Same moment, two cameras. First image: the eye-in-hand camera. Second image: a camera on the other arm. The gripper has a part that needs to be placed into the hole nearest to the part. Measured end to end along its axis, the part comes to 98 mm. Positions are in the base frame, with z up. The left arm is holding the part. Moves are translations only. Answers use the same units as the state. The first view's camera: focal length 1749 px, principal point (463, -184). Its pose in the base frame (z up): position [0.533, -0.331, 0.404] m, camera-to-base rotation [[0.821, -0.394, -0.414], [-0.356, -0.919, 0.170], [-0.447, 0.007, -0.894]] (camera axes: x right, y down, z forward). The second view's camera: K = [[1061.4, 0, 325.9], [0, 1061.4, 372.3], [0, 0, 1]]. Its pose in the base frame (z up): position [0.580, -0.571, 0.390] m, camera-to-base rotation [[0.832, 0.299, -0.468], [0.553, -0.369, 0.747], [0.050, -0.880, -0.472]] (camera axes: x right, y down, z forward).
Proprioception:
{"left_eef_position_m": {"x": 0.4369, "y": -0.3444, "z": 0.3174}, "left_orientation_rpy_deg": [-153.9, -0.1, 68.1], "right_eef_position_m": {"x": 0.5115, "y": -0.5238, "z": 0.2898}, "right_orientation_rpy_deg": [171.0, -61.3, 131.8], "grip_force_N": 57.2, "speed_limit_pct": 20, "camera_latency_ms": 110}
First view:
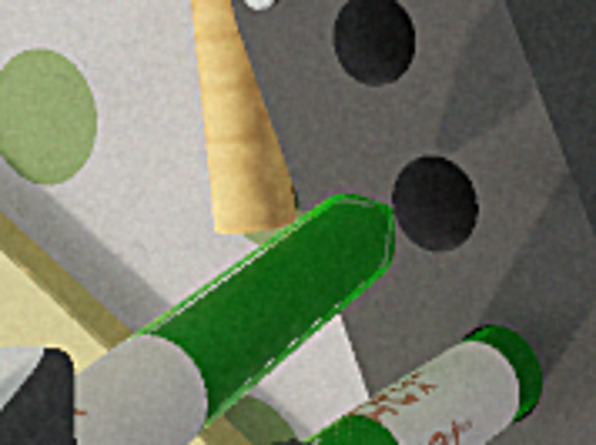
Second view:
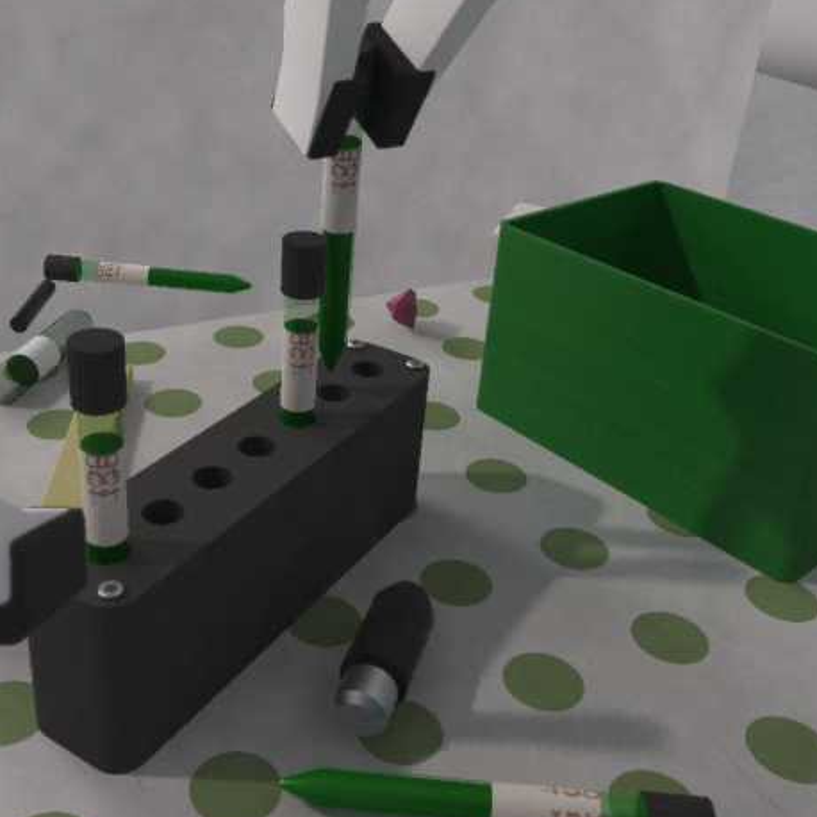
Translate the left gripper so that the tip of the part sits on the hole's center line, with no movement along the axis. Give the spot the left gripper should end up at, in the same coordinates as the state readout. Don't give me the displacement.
{"x": 0.4396, "y": -0.3454, "z": 0.3174}

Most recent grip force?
57.2 N
